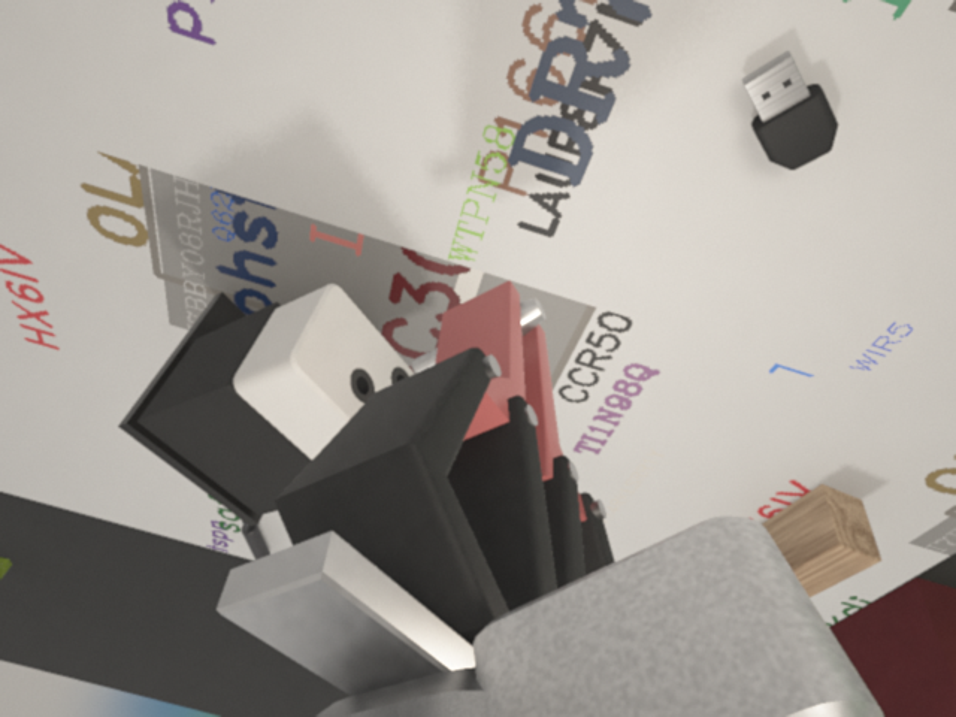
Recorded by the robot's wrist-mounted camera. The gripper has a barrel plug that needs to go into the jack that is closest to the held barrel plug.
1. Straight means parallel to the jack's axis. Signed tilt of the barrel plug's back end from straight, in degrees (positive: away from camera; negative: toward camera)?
+10.0°
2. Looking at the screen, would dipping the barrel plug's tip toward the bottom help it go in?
No
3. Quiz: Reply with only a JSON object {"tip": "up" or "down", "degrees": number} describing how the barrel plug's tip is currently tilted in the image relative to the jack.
{"tip": "down", "degrees": 6.3}
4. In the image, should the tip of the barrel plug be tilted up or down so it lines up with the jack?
up
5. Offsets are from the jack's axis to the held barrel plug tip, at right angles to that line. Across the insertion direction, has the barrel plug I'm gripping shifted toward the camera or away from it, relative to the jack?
It has shifted toward the camera.
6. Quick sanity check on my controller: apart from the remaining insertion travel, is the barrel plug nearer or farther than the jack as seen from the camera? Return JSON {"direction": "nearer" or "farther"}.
{"direction": "nearer"}
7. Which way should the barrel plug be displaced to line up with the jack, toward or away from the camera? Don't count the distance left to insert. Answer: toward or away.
away
